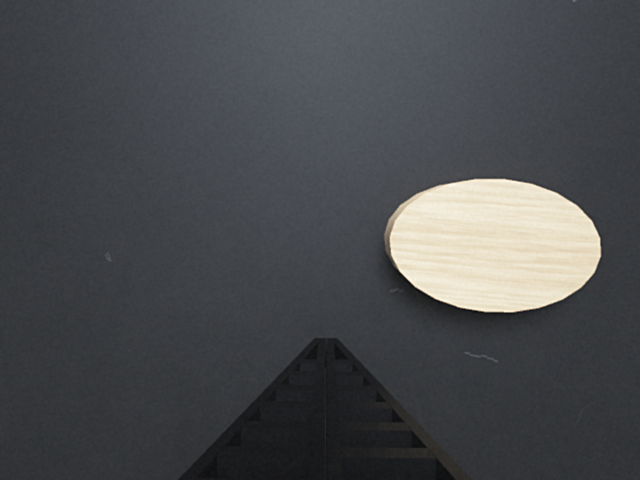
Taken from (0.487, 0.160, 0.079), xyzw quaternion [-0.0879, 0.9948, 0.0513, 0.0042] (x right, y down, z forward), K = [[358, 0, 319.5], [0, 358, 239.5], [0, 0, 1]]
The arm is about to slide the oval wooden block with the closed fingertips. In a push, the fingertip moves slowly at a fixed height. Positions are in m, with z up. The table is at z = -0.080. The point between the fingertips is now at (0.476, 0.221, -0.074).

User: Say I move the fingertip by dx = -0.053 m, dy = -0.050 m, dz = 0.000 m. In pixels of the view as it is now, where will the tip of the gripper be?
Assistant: (468, 256)

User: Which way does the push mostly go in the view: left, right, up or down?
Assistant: right

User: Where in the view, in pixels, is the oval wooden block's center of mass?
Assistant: (487, 244)

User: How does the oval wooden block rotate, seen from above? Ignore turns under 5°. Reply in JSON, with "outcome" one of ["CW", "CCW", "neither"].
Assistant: {"outcome": "neither"}

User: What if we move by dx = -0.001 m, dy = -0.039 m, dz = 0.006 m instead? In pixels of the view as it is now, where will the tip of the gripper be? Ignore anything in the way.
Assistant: (345, 262)
